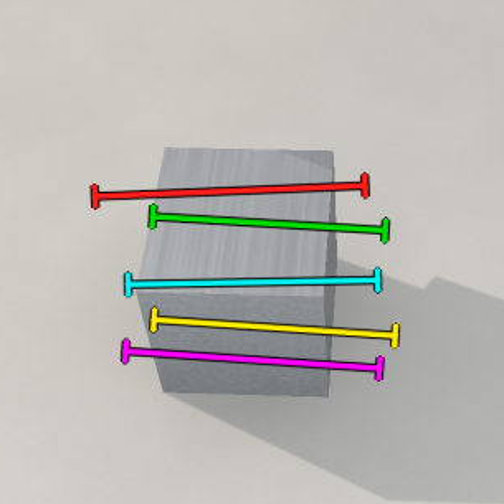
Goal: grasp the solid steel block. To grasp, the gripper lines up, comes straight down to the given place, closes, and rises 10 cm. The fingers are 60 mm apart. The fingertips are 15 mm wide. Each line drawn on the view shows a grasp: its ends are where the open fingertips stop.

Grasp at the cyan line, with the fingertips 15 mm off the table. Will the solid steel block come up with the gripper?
Yes.
